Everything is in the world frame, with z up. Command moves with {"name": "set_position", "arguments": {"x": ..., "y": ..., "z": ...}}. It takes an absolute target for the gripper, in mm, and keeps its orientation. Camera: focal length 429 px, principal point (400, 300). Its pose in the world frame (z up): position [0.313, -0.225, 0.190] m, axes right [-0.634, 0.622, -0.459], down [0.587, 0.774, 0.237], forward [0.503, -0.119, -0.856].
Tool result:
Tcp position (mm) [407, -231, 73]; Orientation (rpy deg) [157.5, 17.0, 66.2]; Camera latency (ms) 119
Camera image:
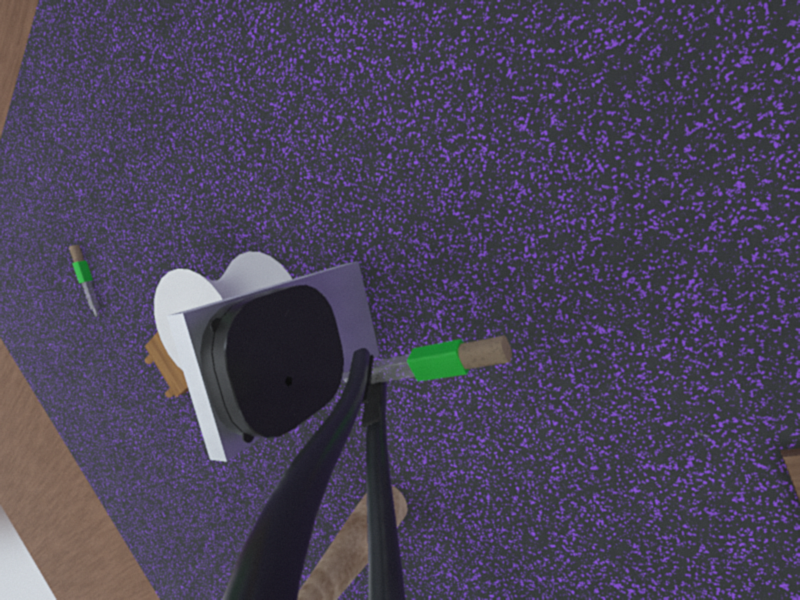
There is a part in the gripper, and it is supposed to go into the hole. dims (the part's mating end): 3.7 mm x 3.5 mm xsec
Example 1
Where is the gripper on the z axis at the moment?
73
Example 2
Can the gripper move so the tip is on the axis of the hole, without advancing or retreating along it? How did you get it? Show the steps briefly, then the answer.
Now at [407, -231, 73]
Move by [0, 0, 3]
x: 407 + 0 = 407
y: -231 + 0 = -231
z: 73 + 3 = 76
Answer: {"name": "set_position", "arguments": {"x": 407, "y": -231, "z": 76}}
